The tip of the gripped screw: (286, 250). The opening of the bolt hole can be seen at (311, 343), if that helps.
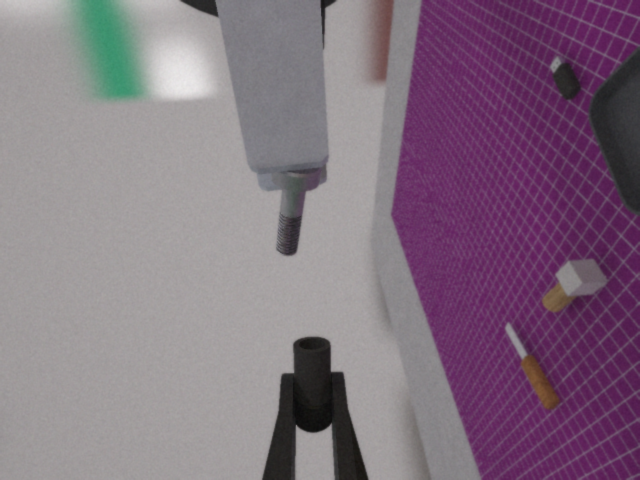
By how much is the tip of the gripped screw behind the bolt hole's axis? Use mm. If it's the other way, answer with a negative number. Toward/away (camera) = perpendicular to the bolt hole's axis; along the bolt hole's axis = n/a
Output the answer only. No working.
-0.9
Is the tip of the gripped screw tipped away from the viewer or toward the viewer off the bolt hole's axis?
Away
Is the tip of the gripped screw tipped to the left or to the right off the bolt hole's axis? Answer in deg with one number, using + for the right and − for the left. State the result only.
-8.1
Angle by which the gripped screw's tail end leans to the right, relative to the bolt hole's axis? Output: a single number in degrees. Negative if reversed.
+8.1
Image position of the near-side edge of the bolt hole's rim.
(312, 349)
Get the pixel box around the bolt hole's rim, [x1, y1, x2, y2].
[299, 338, 324, 349]
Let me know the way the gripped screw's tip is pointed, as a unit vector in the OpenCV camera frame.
[-0.15, 0.82, 0.56]
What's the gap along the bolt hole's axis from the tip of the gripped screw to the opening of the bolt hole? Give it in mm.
27.1 mm
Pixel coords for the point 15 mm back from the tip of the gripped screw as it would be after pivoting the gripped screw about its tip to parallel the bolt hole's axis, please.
(284, 193)
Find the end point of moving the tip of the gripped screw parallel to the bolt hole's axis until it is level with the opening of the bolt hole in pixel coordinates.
(289, 346)
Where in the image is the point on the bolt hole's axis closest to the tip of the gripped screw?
(309, 248)
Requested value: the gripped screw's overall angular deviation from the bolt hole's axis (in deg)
28.3
